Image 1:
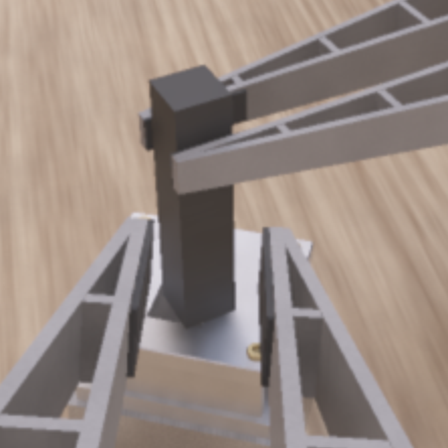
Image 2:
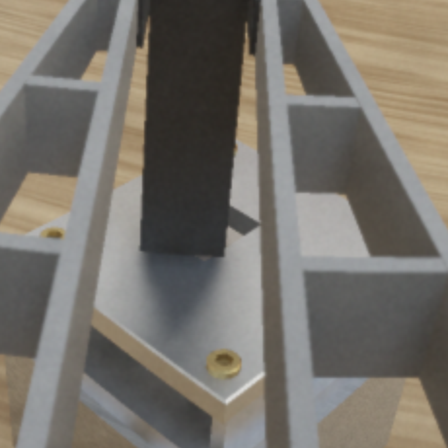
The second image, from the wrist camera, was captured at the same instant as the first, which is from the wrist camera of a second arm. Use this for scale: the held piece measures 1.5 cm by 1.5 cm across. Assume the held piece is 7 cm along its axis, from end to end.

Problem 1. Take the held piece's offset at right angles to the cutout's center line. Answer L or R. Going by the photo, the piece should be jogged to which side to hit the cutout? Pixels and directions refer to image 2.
R

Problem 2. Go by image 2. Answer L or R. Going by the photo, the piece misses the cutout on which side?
L

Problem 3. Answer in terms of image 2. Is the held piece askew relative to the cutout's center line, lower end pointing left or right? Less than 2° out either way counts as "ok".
ok

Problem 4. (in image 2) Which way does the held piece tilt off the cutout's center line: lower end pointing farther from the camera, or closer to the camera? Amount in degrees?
0°

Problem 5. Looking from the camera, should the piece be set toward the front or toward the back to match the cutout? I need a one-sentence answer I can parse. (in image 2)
It should be set toward the back.

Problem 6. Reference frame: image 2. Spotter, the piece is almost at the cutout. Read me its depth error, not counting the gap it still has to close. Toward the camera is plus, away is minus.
+3.6 mm

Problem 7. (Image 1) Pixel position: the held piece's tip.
[198, 302]

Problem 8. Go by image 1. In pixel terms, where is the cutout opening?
[182, 301]

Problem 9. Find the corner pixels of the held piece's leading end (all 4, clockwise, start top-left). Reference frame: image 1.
[162, 294], [211, 276], [236, 310], [185, 329]

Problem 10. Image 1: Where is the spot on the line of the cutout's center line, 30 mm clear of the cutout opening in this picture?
[177, 217]

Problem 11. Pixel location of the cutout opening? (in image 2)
[202, 222]

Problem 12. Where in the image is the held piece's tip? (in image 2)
[183, 228]

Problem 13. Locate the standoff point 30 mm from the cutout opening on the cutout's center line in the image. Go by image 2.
[213, 90]

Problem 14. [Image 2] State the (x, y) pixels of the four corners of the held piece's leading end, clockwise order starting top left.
[145, 200], [225, 205], [224, 257], [139, 251]

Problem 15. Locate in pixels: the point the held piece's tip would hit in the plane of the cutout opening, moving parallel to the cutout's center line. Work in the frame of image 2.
[183, 233]

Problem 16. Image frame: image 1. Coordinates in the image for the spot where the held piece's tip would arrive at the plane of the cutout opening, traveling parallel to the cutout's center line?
[199, 305]
